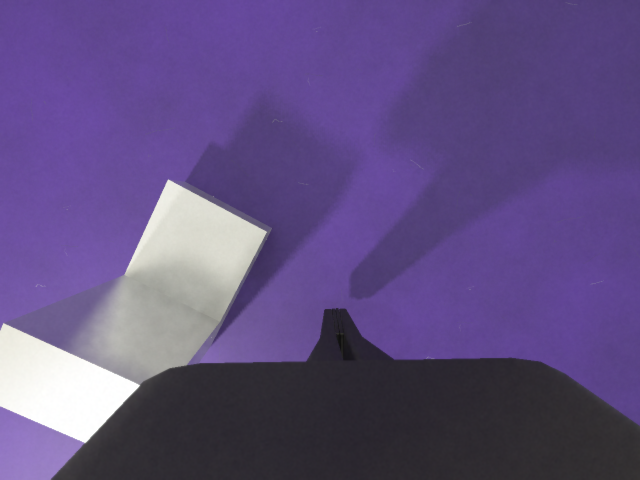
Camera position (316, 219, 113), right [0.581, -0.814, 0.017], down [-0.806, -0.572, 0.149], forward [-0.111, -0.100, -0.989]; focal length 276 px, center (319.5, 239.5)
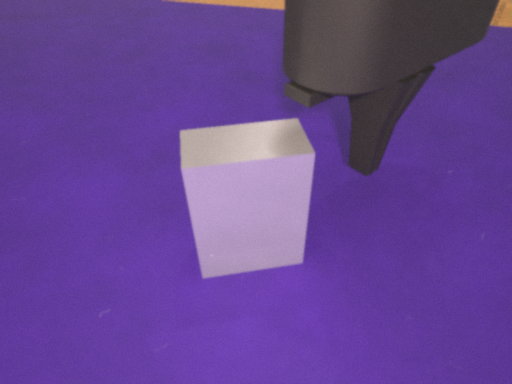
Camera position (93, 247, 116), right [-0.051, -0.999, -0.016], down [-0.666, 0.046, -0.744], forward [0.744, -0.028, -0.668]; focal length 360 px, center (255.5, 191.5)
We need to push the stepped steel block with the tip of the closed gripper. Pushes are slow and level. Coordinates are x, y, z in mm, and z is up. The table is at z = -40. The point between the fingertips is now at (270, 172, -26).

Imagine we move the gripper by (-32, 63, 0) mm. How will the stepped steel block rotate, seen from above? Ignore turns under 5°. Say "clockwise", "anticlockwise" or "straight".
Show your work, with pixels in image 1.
The push goes from (335, 321) to (203, 302).
In image 1, it goes mostly left.
The center of mass is at (161, 307). Projected to the push's height, it's at (175, 297).
The push's line passes through the center of mass.
Pushing left, through the center of mass, slides it with almost no turn.
Answer: straight

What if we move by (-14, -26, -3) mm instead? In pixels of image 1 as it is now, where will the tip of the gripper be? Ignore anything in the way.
(357, 362)

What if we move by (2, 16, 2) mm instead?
(312, 302)

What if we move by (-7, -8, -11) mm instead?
(338, 328)

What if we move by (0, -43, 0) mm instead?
(398, 363)

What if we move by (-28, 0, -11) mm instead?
(305, 349)
